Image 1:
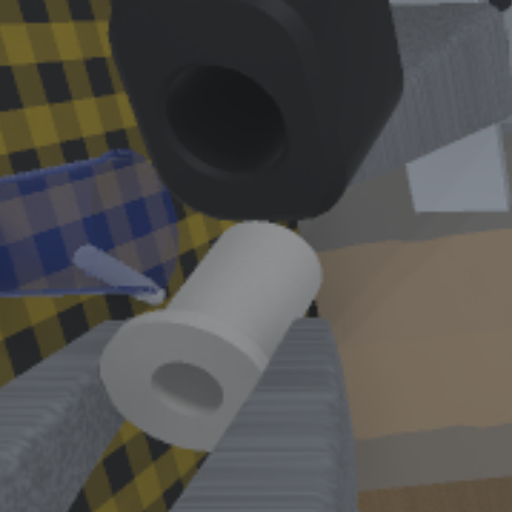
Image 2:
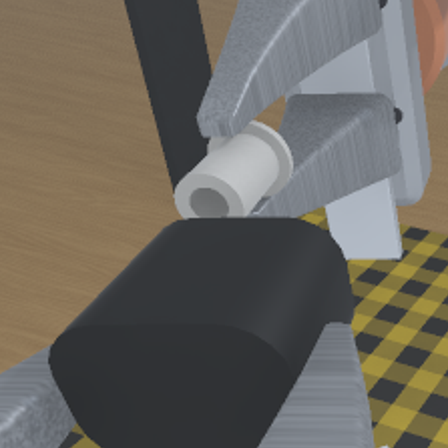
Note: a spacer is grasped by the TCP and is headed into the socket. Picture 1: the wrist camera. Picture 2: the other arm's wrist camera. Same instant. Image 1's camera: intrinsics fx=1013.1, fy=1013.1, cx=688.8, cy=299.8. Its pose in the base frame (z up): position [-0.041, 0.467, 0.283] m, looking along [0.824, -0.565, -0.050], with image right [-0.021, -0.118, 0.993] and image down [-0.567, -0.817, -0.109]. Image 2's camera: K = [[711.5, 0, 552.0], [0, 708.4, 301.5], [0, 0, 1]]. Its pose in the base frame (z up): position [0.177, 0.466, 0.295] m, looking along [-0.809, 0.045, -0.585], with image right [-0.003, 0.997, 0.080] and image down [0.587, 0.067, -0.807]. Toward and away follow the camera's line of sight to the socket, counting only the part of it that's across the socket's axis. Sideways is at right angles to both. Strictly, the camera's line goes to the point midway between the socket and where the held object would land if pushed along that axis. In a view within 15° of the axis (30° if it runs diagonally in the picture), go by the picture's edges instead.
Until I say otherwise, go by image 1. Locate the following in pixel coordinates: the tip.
(268,266)
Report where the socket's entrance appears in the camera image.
(223,124)
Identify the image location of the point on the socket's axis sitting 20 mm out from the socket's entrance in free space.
(149,204)
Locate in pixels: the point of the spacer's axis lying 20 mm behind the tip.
(198,373)
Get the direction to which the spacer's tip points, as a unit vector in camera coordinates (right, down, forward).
[0.02, -0.57, 0.82]
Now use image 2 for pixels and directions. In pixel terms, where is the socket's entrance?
(255,282)
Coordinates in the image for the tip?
(209,205)
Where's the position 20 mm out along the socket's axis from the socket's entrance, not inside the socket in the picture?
(290,228)
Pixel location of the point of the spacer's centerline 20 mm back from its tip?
(248,162)
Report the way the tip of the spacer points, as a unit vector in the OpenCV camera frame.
[0.00, 0.56, -0.83]
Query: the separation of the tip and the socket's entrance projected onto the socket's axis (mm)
14 mm
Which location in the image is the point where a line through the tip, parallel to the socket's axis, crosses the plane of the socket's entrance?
(174,243)
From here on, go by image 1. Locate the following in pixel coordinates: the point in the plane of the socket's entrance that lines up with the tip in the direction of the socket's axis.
(308,205)
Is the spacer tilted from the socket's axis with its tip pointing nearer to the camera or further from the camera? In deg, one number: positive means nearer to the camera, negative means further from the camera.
0
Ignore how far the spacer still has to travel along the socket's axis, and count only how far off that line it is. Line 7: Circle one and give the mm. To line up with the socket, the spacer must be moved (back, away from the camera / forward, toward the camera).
Forward, toward the camera, 3 mm
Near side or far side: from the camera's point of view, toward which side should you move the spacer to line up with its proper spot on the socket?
Near side
